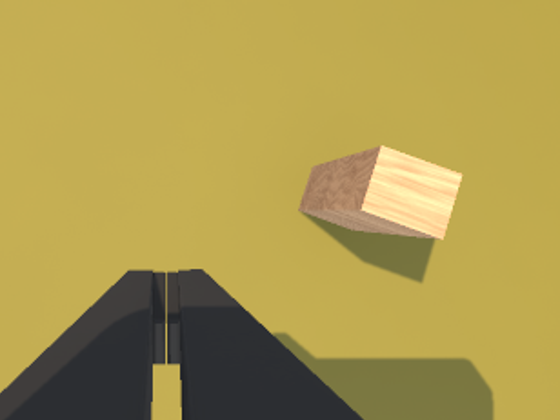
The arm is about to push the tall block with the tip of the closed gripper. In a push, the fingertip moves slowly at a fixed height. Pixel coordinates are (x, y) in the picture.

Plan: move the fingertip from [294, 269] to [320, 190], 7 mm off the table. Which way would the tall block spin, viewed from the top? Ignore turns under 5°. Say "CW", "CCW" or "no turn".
CW

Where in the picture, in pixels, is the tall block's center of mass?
[364, 195]
